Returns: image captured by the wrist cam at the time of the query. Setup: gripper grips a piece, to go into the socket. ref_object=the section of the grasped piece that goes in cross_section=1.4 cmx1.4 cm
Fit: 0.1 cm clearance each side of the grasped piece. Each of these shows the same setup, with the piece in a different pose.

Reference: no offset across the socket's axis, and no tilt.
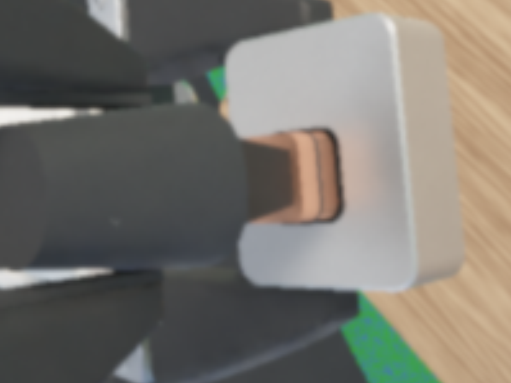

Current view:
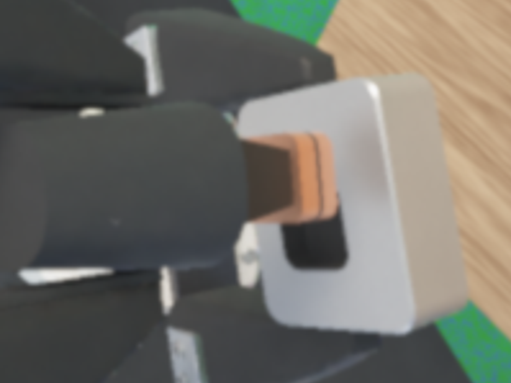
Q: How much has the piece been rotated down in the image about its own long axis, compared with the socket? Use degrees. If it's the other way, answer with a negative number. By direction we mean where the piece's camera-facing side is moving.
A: 2
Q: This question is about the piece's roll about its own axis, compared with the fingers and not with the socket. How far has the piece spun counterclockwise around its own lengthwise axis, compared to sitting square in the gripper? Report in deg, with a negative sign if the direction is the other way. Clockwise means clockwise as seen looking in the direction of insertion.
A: 0
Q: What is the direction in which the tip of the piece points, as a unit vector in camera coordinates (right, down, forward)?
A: [0.72, 0.01, 0.69]

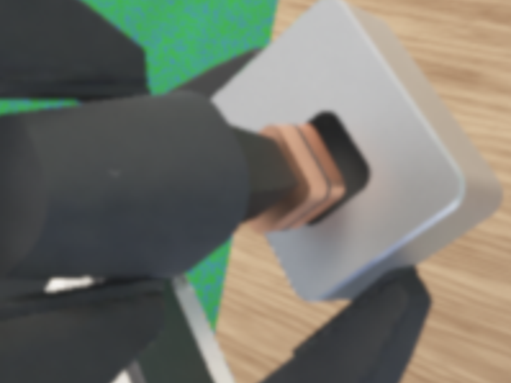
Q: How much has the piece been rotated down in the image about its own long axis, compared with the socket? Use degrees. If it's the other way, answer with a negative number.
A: 3
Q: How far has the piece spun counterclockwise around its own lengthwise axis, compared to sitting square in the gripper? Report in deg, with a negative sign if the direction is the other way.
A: 29
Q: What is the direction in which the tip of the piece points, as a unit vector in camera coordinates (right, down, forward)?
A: [0.72, 0.01, 0.69]

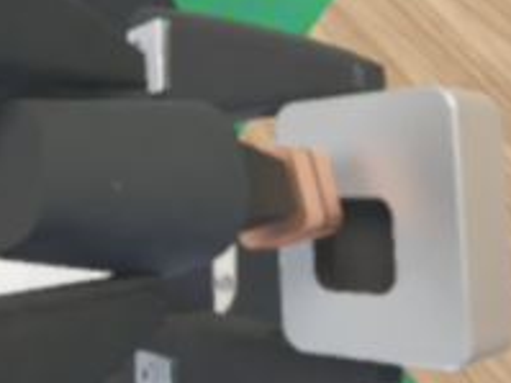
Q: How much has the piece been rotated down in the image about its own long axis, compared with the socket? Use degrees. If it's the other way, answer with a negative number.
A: -16
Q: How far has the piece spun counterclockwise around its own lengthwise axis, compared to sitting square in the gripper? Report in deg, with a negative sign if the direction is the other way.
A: 15
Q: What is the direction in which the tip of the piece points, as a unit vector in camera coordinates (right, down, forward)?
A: [0.73, 0.11, 0.68]

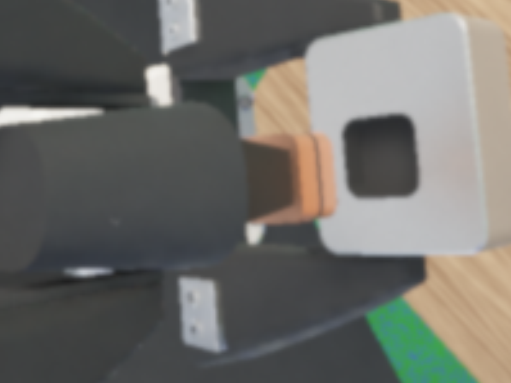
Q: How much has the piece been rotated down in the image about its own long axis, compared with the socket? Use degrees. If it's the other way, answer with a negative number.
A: 0
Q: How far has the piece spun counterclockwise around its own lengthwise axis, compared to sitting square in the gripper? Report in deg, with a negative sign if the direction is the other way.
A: 0
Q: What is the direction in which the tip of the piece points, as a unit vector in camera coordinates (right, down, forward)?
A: [0.72, 0.01, 0.69]

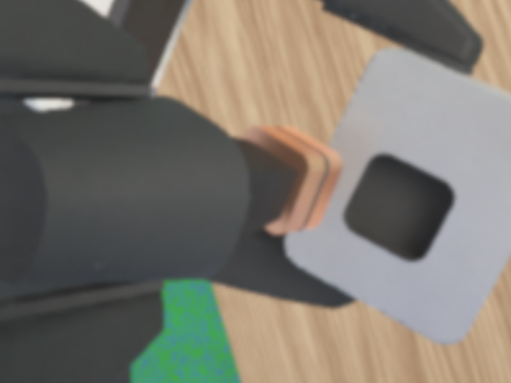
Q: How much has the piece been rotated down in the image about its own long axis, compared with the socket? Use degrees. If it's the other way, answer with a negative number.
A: -2
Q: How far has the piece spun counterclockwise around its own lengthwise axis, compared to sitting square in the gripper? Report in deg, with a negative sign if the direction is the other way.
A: -31
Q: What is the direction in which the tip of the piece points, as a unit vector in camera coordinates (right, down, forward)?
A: [0.72, 0.01, 0.69]
